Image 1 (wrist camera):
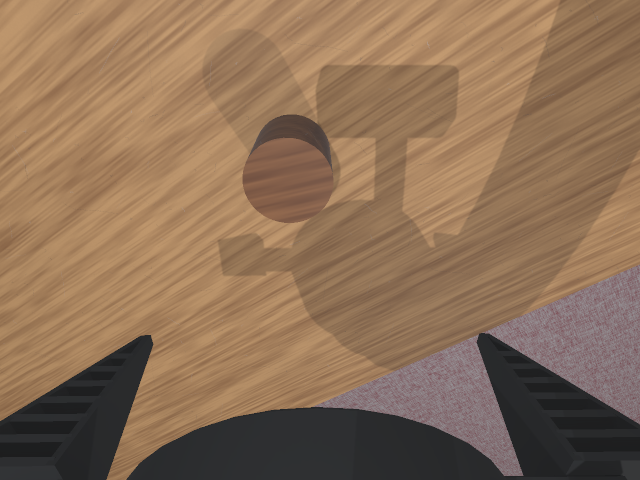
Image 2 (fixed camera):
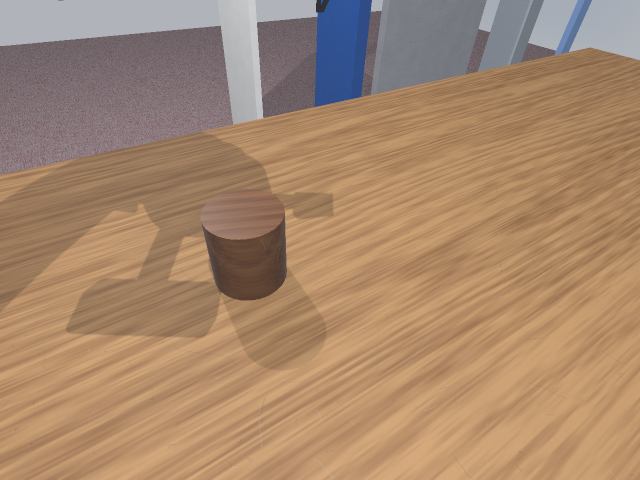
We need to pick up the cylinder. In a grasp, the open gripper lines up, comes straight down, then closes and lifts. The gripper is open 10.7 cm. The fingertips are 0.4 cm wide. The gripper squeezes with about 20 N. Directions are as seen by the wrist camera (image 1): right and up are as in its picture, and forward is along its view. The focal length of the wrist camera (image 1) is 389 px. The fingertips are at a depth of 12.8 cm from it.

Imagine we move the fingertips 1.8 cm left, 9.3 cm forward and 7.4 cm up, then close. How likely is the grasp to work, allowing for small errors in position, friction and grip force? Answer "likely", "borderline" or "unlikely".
likely
